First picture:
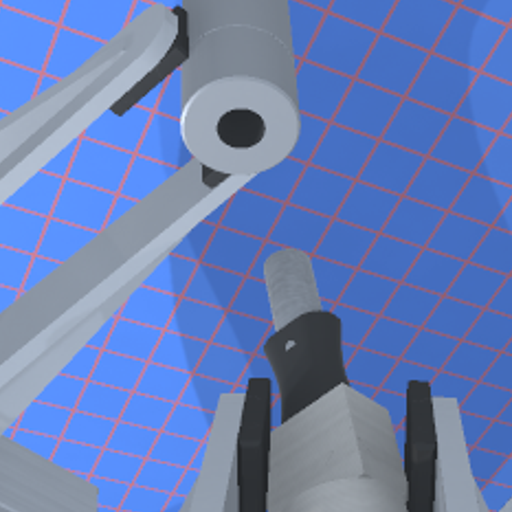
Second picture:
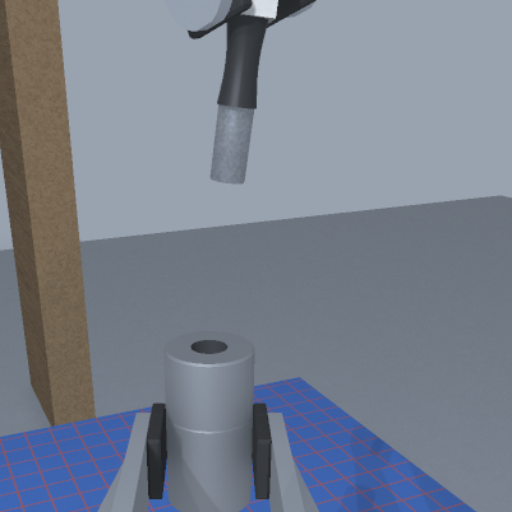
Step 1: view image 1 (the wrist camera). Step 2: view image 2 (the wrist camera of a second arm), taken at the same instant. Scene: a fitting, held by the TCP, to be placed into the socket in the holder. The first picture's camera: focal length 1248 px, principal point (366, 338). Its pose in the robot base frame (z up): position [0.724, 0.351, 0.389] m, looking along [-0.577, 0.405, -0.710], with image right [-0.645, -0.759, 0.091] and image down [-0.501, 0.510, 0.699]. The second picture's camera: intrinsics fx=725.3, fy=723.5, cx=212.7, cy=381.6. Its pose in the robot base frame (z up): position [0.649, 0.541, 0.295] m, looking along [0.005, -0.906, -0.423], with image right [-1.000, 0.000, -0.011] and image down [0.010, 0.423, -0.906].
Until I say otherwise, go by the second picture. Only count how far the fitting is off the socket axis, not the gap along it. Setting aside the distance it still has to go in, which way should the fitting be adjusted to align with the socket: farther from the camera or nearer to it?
Nearer
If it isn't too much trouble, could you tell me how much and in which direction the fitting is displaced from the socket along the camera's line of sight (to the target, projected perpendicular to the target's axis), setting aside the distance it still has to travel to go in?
4 mm away from the camera
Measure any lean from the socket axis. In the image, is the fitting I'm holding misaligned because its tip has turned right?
No
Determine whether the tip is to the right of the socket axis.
Yes
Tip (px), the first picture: (286, 265)
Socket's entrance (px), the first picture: (241, 128)
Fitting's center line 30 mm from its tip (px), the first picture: (330, 463)
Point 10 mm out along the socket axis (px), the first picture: (243, 173)
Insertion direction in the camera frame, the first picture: [-0.10, -0.70, 0.70]
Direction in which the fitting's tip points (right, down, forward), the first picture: [-0.20, -0.74, 0.64]
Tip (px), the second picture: (227, 180)
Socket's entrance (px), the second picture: (209, 346)
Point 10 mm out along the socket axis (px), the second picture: (209, 294)
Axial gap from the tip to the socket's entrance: 29 mm
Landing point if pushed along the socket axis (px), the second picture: (225, 339)
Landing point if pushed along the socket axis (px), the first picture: (275, 126)
